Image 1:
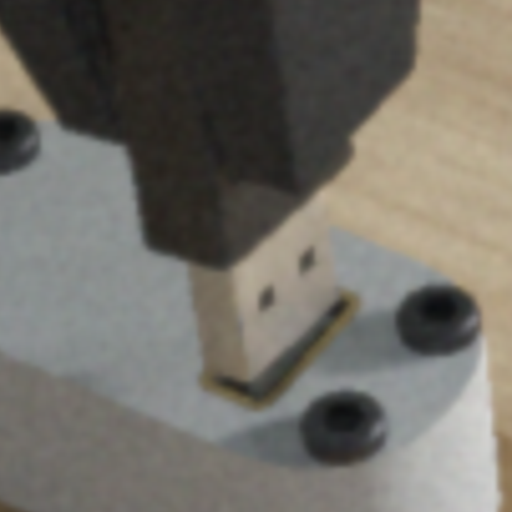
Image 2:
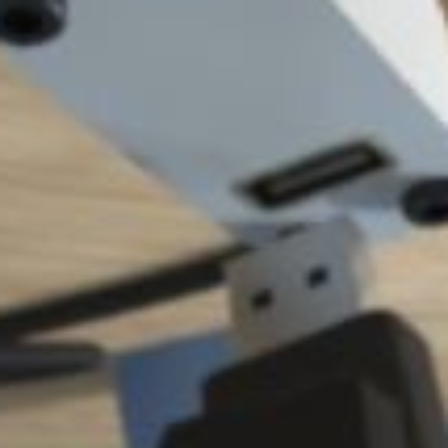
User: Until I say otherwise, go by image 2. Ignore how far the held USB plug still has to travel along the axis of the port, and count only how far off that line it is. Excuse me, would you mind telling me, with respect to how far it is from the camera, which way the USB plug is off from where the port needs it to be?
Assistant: Too far from the camera

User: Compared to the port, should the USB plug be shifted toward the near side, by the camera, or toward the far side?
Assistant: Toward the near side, 3.7 mm.

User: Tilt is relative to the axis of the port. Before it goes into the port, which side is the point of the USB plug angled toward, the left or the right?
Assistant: It's angled toward the left.

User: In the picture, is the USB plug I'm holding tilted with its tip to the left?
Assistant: Yes

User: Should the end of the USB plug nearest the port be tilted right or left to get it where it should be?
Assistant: right

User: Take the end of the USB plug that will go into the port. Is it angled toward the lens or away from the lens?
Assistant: Away from the lens

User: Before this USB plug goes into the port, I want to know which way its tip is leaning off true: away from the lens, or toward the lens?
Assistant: Away from the lens

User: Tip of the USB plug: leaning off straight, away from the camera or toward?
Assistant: Away

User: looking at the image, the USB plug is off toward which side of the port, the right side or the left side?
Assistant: the left side
